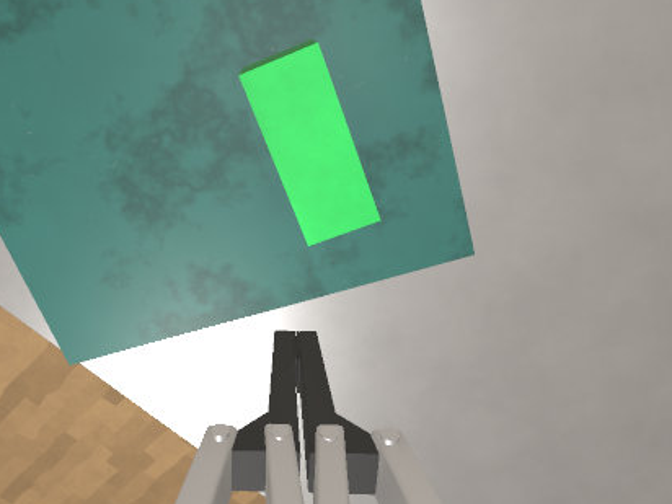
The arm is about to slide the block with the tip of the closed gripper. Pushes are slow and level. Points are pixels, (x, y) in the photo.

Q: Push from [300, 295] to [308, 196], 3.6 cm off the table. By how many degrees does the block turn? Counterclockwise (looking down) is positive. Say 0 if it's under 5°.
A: 0

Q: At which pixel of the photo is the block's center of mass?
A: [310, 142]

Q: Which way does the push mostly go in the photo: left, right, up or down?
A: up
